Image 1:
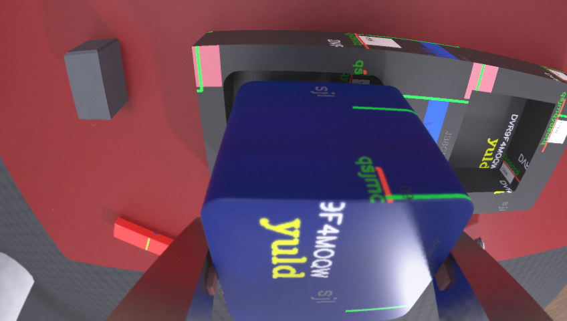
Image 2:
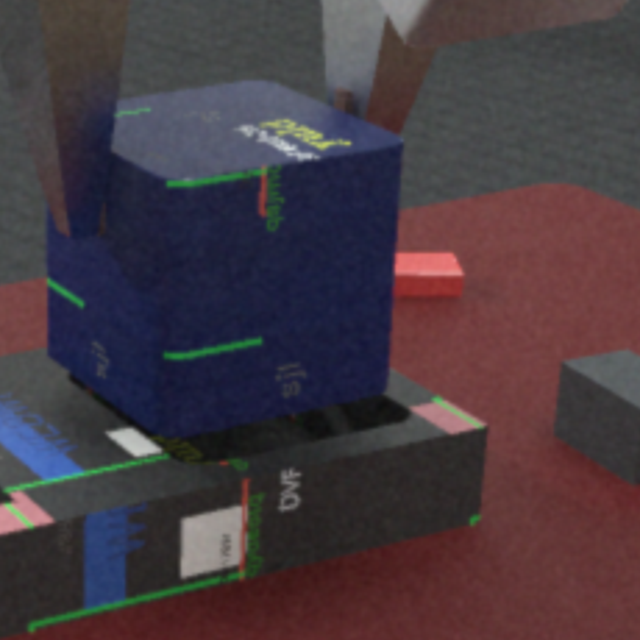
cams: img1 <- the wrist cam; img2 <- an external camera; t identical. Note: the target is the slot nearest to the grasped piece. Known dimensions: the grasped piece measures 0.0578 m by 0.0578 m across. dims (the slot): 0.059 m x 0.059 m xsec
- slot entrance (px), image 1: (302, 141)
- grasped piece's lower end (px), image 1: (317, 152)
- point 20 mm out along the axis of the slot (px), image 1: (303, 173)
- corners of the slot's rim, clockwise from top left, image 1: (221, 71), (386, 75), (362, 196), (234, 194)
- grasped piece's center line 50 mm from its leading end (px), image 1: (331, 264)
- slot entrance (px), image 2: (235, 394)
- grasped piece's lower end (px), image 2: (213, 370)
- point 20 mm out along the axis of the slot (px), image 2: (239, 310)
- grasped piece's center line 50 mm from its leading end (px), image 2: (219, 150)
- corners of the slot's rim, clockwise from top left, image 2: (57, 371), (277, 329), (423, 418), (187, 469)
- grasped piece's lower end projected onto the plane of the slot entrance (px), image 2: (212, 398)
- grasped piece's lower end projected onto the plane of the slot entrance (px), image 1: (316, 142)
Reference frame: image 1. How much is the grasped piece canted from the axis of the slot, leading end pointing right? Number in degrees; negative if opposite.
-0.4
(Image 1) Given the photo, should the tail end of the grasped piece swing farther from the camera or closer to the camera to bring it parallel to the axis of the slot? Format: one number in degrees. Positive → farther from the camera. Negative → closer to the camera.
-0.5
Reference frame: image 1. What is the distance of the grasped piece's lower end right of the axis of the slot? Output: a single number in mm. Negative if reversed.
+6
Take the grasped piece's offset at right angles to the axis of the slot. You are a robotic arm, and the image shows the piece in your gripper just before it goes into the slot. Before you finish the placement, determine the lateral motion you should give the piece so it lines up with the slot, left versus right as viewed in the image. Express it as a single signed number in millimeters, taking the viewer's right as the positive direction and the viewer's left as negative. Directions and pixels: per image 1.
-6 mm
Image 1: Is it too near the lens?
No
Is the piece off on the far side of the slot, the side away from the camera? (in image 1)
Yes
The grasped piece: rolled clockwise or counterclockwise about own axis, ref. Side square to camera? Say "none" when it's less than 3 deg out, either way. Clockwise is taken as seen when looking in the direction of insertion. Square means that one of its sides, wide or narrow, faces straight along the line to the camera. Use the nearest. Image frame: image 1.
clockwise
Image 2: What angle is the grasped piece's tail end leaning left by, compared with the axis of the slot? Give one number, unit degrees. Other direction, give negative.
+0.6
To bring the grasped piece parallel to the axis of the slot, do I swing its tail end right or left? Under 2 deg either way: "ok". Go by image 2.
ok
